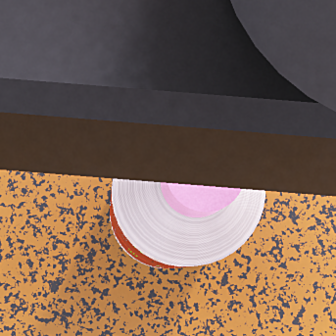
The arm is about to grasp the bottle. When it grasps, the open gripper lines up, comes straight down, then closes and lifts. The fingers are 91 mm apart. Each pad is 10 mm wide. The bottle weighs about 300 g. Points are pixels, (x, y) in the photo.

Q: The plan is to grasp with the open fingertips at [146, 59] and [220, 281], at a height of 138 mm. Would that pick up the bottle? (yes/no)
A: yes
